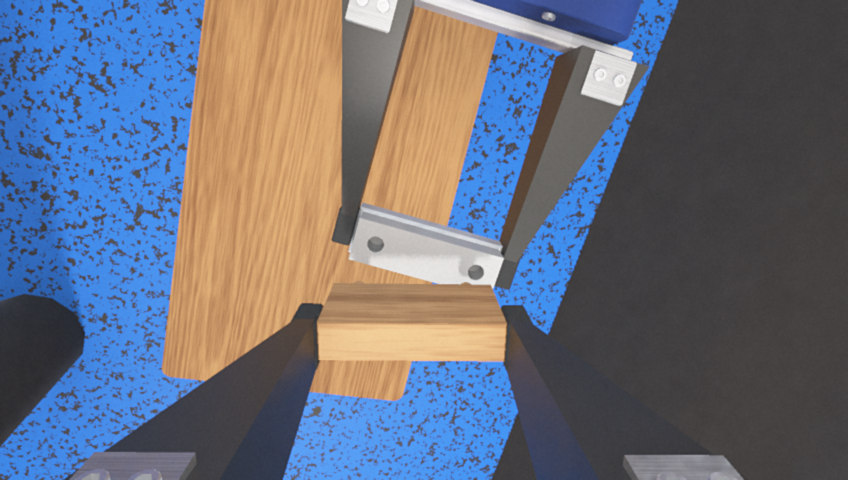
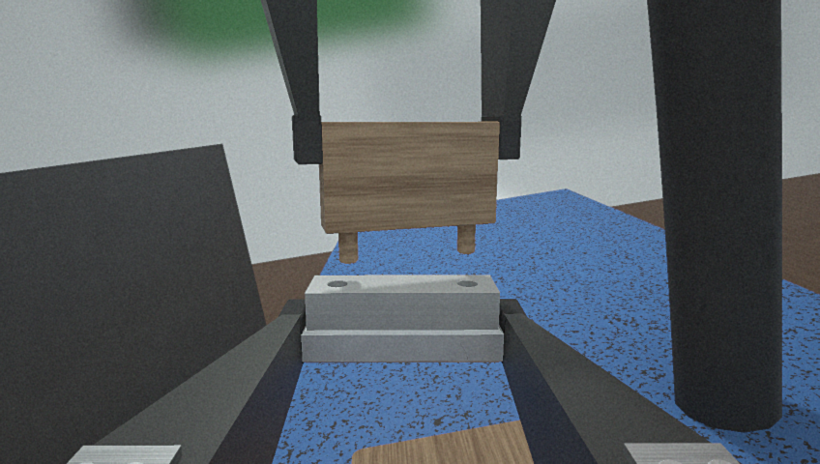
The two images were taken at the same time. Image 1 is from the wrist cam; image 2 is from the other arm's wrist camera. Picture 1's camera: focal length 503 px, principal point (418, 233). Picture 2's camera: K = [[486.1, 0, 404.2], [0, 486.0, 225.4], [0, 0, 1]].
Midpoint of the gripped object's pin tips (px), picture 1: (412, 288)
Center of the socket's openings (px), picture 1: (426, 258)
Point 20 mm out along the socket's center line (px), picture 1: (427, 274)
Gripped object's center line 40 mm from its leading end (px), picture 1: (412, 331)
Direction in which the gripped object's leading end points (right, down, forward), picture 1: [-0.01, -0.26, 0.97]
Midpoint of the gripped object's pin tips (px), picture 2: (409, 256)
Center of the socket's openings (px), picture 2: (402, 283)
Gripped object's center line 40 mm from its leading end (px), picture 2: (409, 144)
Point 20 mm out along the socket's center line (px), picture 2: (402, 225)
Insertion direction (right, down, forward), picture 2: [0.00, 0.98, 0.21]
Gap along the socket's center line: 5.9 mm
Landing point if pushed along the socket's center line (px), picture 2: (409, 272)
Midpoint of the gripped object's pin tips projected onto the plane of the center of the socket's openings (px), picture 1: (412, 283)

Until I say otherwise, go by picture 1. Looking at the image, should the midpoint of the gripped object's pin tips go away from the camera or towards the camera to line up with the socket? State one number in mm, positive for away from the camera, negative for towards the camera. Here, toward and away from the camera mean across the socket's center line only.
-10.9

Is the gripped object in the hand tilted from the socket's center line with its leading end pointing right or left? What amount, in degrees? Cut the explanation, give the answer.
0°

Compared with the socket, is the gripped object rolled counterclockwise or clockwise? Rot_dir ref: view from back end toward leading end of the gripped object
Counterclockwise

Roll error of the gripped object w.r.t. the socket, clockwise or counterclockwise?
Counterclockwise

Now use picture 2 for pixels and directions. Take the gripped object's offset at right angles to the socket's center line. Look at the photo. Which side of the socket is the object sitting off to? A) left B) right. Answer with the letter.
B
